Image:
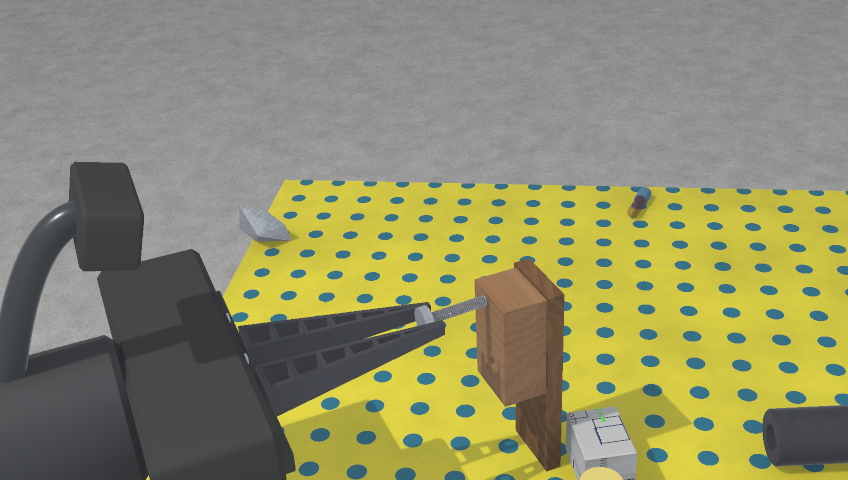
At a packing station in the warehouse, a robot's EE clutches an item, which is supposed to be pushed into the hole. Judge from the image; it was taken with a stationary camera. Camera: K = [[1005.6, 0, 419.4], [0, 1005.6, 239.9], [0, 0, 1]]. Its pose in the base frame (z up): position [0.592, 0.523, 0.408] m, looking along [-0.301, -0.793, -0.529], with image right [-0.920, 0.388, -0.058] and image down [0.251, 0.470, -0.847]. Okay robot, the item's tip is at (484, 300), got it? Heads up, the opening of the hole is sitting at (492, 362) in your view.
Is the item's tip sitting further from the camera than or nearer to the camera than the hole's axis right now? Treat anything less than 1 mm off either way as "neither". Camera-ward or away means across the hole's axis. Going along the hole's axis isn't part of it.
nearer
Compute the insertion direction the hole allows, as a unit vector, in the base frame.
[-1.00, 0.00, 0.00]
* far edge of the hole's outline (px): (490, 363)
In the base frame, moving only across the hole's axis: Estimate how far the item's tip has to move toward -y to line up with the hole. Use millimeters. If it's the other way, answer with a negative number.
-7.0
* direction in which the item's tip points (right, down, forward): [0.90, -0.27, 0.34]
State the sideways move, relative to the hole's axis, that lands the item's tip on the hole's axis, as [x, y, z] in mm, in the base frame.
[0.0, 7.0, -35.1]
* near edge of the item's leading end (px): (486, 299)
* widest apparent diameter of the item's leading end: 11 px
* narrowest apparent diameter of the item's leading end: 4 px
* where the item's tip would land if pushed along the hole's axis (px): (485, 300)
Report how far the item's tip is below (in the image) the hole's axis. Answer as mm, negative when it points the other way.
-31.4
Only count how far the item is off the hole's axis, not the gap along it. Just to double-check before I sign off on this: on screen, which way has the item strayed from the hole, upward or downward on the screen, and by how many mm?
Upward, 31.4 mm
